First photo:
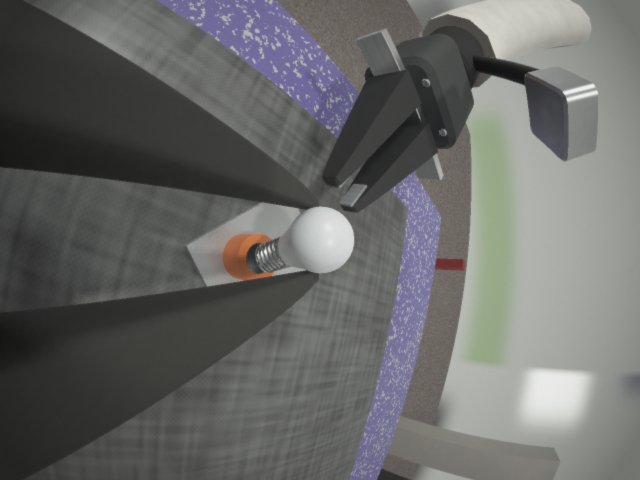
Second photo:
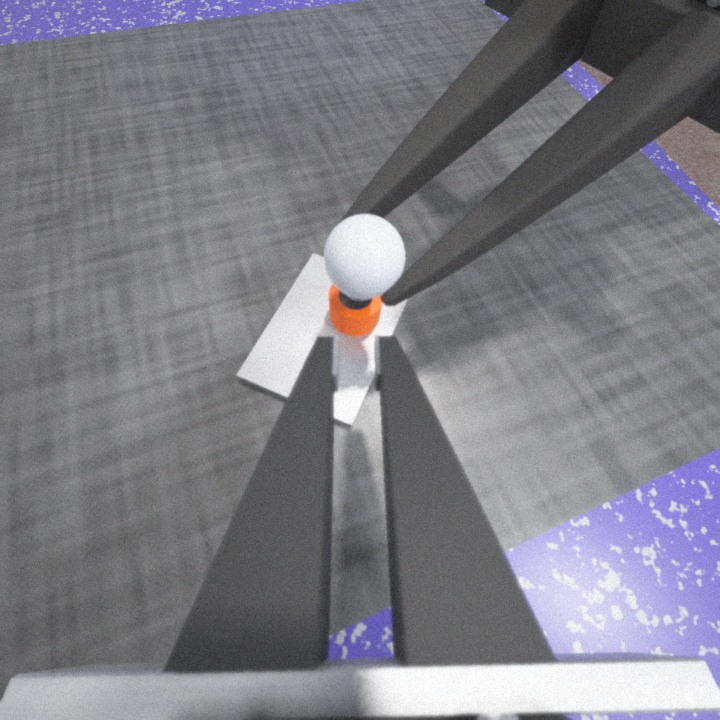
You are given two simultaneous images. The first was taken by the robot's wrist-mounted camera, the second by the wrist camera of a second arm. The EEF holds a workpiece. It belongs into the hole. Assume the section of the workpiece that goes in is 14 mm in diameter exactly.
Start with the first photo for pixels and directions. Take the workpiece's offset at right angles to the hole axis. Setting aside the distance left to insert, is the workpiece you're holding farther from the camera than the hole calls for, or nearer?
Nearer
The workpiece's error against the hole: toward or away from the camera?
Toward
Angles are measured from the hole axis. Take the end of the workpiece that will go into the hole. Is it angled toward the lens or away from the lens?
Toward the lens
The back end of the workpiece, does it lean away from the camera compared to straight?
Yes
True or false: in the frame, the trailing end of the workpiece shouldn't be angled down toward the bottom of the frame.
False
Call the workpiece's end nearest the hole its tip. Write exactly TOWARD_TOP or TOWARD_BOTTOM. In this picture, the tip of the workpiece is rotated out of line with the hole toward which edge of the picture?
TOWARD_BOTTOM
